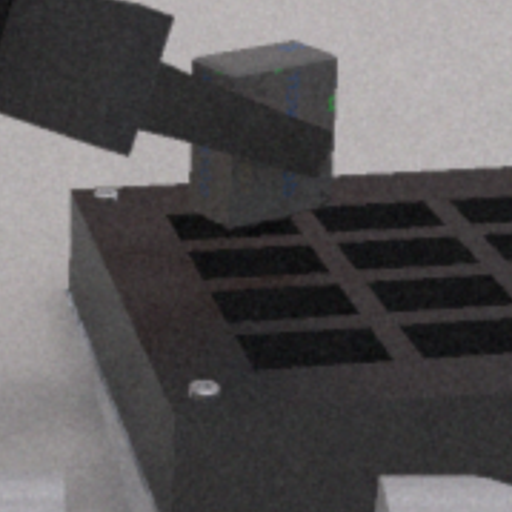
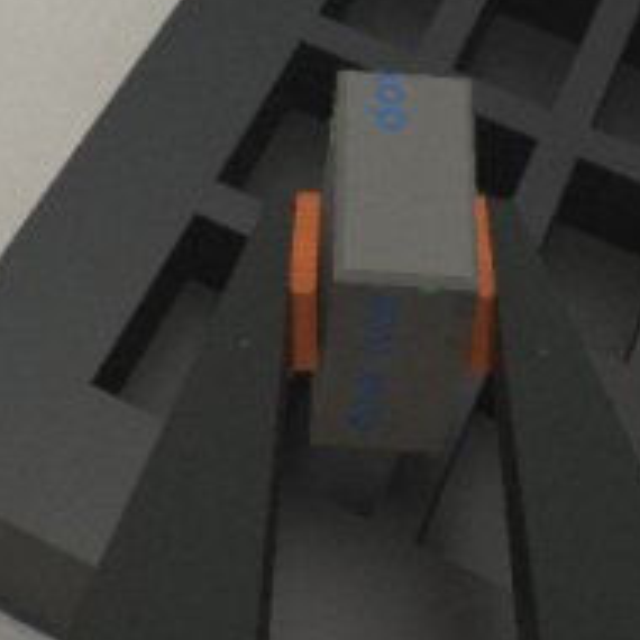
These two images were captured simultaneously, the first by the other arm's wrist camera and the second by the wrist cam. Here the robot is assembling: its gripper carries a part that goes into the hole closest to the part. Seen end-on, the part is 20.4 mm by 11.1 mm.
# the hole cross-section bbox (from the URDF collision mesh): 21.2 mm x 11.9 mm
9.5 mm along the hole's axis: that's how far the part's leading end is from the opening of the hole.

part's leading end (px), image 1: (260, 209)
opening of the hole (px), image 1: (257, 261)
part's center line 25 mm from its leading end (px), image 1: (265, 61)
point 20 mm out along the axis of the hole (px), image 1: (262, 147)
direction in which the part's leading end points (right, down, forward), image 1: [0.00, 0.96, 0.30]
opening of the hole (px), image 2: (355, 393)
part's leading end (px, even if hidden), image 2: (375, 345)
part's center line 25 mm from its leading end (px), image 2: (405, 176)
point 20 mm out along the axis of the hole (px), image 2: (382, 274)
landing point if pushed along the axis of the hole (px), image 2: (362, 398)
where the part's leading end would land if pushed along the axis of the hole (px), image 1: (257, 263)

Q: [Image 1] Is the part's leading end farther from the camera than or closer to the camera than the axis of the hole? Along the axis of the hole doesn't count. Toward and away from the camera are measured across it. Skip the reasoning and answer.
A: closer

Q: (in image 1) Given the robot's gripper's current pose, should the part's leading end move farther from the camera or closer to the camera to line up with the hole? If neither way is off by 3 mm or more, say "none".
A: none

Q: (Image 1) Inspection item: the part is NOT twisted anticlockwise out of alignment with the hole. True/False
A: False

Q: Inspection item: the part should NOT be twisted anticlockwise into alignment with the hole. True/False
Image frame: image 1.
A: True

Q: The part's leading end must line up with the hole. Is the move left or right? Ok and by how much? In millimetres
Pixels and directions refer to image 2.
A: left, 1 mm

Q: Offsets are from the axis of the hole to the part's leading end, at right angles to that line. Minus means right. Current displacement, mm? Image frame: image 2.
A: -1 mm
